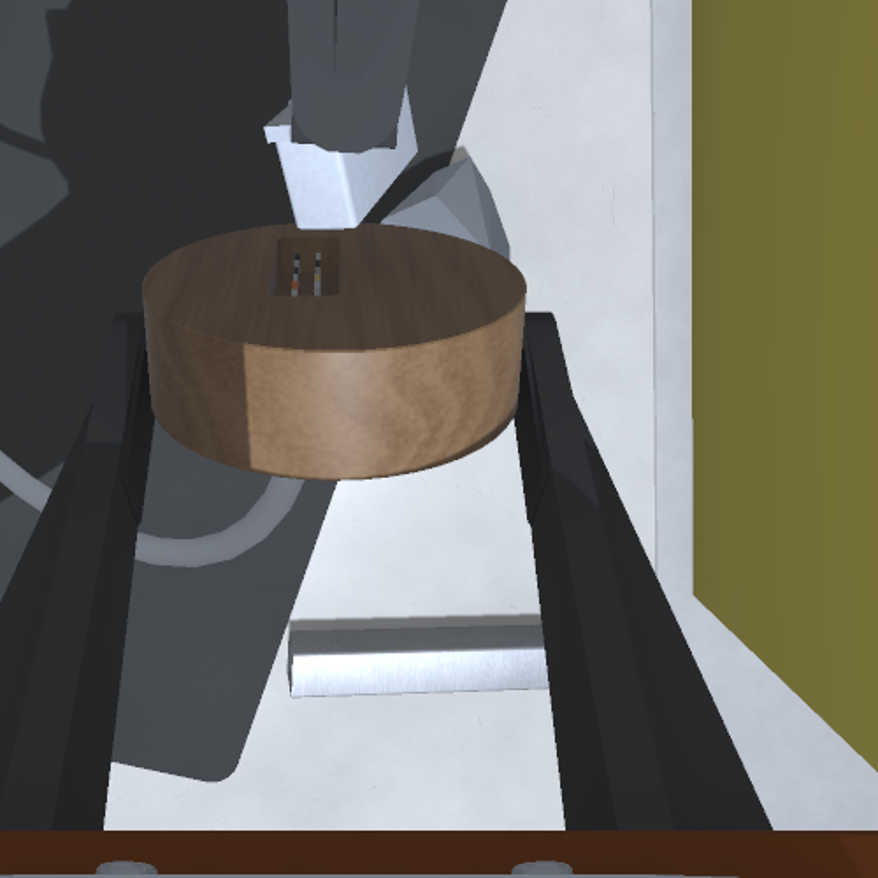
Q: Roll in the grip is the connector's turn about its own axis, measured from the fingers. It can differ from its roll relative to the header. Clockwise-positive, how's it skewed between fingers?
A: +25.4°
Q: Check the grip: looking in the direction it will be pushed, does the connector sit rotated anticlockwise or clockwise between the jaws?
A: It sits rotated clockwise between the jaws.
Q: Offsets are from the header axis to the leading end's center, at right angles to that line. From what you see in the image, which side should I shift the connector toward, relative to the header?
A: The left
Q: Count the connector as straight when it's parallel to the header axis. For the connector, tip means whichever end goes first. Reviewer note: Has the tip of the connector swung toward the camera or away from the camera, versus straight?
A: The tip has swung 7.7° away from the camera.
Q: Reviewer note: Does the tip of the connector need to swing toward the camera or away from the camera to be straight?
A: The tip needs to swing 7.7° toward the camera.
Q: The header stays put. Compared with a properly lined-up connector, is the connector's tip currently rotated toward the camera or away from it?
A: The tip is rotated 7.7° away from the camera.
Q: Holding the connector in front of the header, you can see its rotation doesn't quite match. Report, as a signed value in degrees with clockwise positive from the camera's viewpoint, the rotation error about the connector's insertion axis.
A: +24.1 degrees
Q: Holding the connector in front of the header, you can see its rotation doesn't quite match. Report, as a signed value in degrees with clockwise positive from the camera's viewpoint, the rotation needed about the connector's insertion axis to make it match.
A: -24.1 degrees
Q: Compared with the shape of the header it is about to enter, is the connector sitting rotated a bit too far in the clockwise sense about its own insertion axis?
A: Yes
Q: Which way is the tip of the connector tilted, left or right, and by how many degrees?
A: Right, 12.2 degrees
